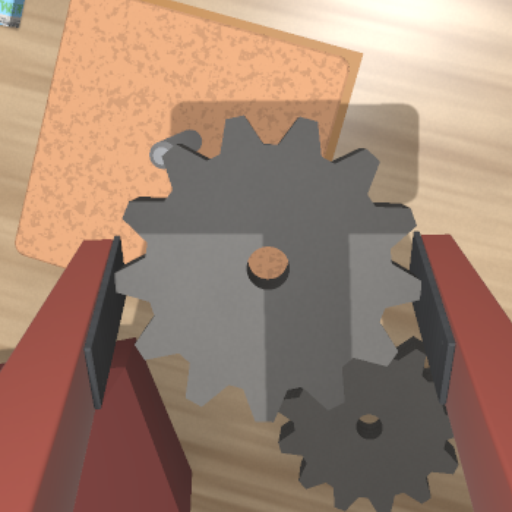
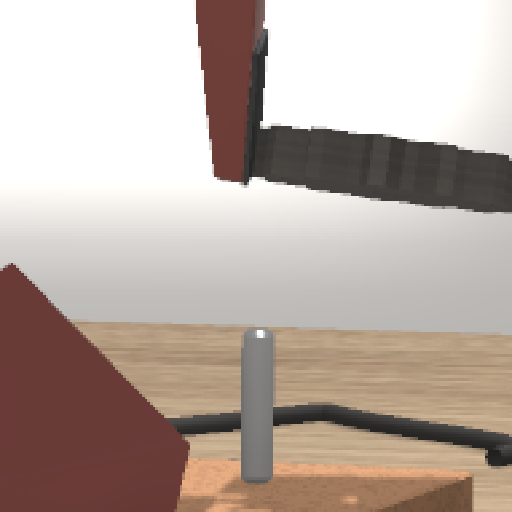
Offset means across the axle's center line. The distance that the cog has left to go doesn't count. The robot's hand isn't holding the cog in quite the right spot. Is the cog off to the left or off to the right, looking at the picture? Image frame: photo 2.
It's off to the right.
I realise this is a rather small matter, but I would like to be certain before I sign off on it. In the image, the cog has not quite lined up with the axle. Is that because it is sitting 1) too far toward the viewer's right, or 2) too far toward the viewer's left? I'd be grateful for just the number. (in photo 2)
1
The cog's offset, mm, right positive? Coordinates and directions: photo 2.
24.8 mm
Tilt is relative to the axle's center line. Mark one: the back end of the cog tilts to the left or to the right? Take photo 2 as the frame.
right
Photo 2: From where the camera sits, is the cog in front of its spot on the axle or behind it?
in front
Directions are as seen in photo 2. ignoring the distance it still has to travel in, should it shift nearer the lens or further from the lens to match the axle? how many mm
further from the lens, 17.8 mm
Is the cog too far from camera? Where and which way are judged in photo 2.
No
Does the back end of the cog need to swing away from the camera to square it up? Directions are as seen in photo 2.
No
